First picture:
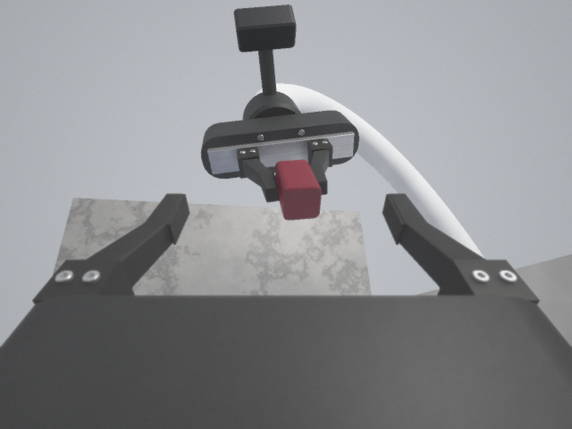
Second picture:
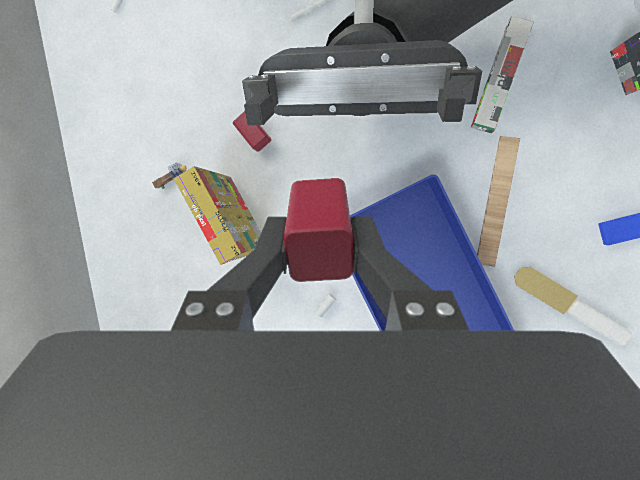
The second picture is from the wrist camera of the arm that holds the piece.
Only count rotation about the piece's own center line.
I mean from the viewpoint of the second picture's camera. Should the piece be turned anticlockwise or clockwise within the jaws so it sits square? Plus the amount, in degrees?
4° clockwise
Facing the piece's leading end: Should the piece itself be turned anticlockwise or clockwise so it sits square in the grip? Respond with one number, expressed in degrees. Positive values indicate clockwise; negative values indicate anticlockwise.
-4
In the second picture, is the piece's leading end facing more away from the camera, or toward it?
Away
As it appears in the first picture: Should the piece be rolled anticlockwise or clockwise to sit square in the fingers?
Anticlockwise
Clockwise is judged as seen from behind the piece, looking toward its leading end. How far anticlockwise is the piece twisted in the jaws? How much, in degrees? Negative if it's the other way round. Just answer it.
4
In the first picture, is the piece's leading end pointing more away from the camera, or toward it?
Toward
